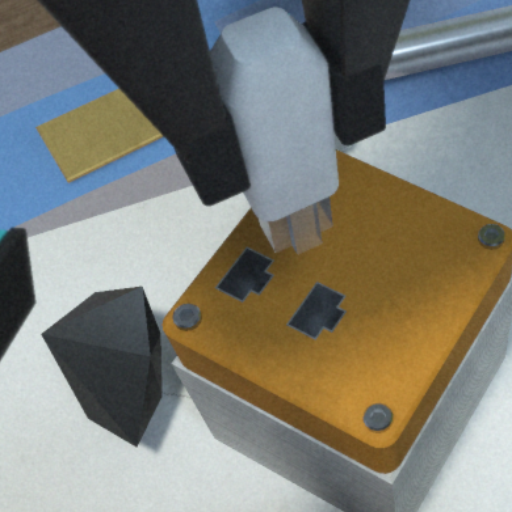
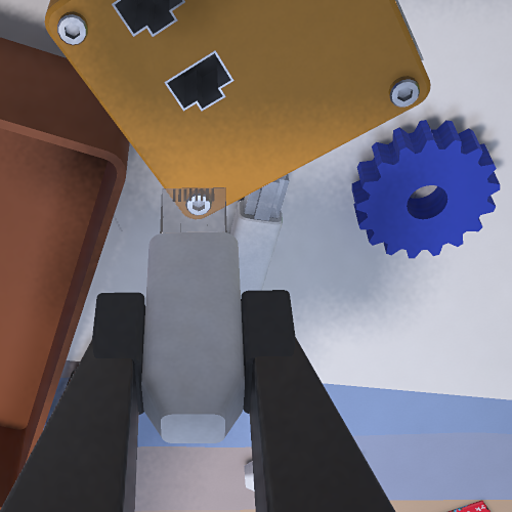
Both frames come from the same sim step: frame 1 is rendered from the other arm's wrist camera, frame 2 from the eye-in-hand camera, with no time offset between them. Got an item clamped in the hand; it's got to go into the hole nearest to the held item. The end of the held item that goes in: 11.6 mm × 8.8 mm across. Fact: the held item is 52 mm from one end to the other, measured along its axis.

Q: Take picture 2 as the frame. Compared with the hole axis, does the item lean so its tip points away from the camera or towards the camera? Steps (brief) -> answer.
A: Tip at (193, 201)
50 mm back along its center line: (193, 417)
If it were straight, that would be at (193, 397)
The difference has a component of 20.6 px away from the camera
At about 4.65 px/mm, that's 20.6 / 4.65 = 4.4 mm
Its back end leans asin(4.4 / 50) = 5° that way, so its tip points towards the camera
Final answer: towards
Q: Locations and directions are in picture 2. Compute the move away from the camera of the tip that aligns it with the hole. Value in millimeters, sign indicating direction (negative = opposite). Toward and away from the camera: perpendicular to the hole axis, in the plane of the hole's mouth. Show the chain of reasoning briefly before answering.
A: Picture 2: tip at (193, 201), hole at (199, 81)
Picture 1: tip at (296, 226), hole at (316, 310)
Let g be the gap along the axis, d the offset away from picture 2's camera, and s the offset to the right in picture 2
s ≈ -1.1 mm
In picture 2 it looks 20.8 mm out along the axis: 0.43 g + 0.9 d + 0.01 s = 20.8
In picture 1 it looks 15.9 mm out along the axis: 0.49 g - 0.84 d + 0.22 s = 15.9
Solving: g = 39.9 mm, d = 4.1 mm
Final answer: -4.1
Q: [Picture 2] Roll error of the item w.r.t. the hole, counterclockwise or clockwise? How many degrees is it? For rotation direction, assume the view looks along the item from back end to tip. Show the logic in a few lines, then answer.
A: Across its tip, its midline runs from (162, 202) to (225, 201)
Matched to the hole, that would run from (167, 214) to (220, 187)
So it's rolled about 31° clockwise
Final answer: 31° clockwise
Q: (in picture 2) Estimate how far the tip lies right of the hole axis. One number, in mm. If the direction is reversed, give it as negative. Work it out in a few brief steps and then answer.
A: Tip at (193, 201), hole at (199, 81)
Gap along the axis ≈ 39.9 mm
Pushed straight in, it lands at (193, 99)
Its miss has a component of 5.2 px left
Scale that way ≈ 4.61 px/mm
Offset = 5.2 / 4.61 = 1.1 mm
Final answer: -1.1
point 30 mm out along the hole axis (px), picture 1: (299, 237)
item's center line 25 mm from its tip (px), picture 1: (282, 150)
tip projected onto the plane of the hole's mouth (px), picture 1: (319, 326)
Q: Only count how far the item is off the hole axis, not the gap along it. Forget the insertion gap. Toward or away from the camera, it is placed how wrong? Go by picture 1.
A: Too much toward the camera
